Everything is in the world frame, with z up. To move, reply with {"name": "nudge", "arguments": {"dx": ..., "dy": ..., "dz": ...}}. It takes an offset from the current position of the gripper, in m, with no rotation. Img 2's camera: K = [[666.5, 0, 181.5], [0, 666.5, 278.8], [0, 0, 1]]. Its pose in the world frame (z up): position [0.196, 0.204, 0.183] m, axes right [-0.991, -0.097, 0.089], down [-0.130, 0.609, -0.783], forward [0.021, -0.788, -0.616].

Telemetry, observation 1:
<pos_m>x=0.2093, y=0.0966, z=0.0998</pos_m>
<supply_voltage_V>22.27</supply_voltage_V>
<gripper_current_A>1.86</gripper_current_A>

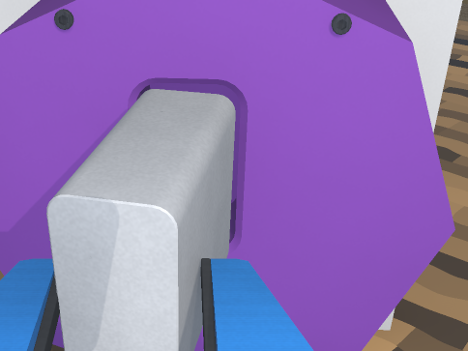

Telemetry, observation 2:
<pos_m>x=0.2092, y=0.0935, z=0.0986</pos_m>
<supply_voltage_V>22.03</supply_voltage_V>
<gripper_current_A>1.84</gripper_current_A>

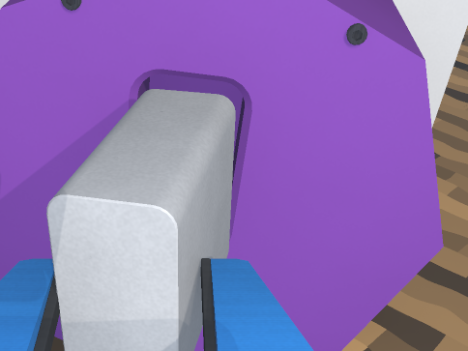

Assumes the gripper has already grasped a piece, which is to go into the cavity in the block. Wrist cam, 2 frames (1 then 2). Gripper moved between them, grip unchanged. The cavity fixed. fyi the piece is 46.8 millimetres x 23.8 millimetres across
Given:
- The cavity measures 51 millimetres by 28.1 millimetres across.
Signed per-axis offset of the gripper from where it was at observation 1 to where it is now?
x=-0.0001, y=-0.0031, z=-0.0012
